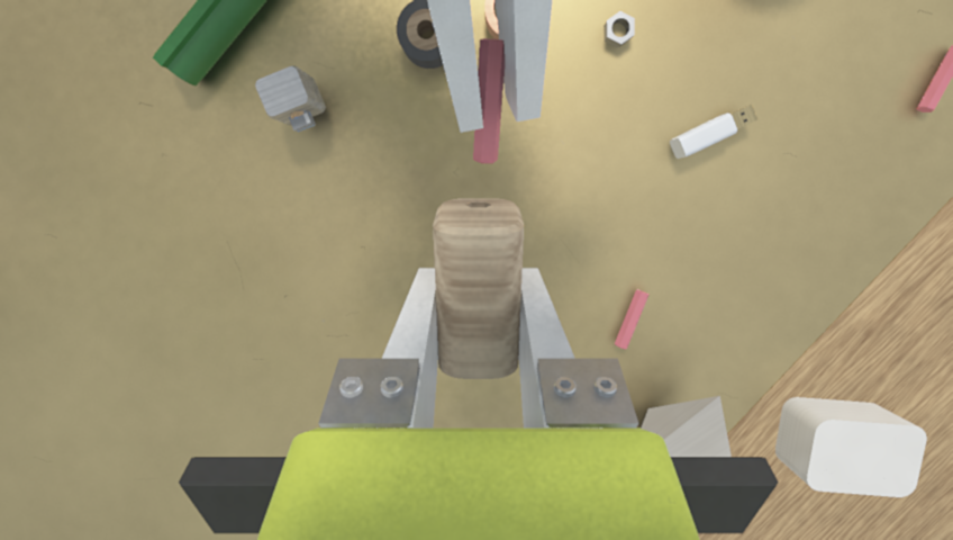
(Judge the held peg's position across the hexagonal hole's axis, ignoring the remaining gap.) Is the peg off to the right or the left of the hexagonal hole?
It's off to the right.
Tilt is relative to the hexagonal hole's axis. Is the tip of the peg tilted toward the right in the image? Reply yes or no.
no
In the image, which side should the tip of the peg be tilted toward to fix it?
Right
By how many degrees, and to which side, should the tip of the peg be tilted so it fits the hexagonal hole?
3° to the right
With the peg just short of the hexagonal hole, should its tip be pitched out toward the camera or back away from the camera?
Out toward the camera
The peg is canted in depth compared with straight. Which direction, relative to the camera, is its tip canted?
Away from the camera
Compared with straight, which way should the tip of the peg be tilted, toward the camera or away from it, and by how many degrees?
Toward the camera, 5°
